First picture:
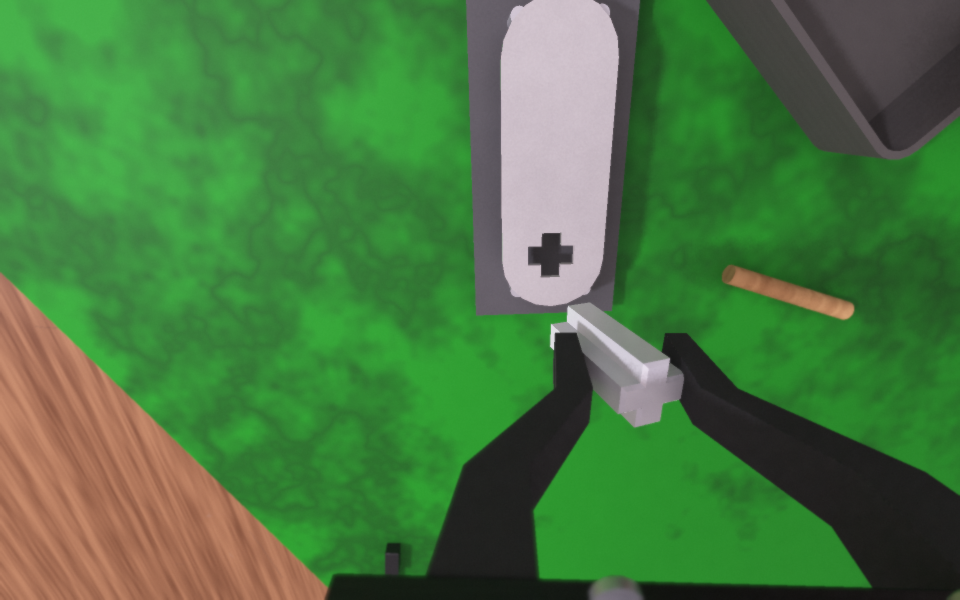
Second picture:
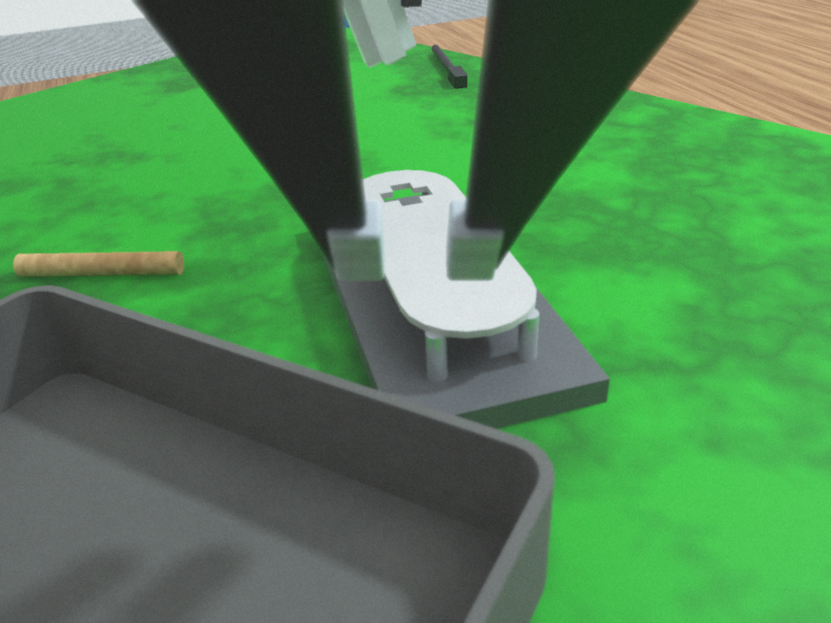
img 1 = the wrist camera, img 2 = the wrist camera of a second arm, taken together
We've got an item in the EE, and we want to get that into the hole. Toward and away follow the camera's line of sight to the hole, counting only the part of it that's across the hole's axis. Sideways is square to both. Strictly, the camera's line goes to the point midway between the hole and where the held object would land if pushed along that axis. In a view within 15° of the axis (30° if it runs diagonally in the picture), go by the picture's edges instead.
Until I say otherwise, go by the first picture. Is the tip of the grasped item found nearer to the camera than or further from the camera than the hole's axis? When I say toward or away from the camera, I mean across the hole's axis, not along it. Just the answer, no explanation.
Further

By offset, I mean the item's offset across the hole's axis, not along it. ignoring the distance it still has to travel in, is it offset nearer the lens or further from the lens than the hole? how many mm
further from the lens, 7.3 mm

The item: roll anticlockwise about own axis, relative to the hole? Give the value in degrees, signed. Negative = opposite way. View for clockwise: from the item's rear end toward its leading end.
-0.5

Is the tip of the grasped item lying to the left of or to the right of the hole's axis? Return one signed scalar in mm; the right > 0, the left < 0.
-3.6

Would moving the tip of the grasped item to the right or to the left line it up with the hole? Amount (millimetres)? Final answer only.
3.6 mm right

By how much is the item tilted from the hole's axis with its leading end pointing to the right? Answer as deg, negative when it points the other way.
-15.0

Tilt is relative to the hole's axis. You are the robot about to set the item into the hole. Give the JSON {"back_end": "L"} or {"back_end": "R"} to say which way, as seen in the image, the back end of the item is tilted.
{"back_end": "R"}
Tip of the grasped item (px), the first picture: [575, 329]
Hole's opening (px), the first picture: [551, 255]
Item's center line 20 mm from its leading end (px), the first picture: [618, 365]
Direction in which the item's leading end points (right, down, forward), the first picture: [-0.31, -0.36, 0.88]
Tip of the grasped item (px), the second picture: [390, 55]
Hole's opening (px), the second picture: [406, 194]
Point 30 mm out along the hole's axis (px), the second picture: [400, 100]
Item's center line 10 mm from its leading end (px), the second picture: [378, 22]
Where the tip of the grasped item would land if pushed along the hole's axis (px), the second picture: [399, 184]
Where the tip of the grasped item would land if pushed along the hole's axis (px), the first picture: [550, 277]

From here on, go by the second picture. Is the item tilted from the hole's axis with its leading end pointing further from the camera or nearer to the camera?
Further

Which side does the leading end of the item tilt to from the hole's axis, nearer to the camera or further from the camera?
Further

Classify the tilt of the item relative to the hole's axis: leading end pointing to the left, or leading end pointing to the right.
Right

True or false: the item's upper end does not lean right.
true
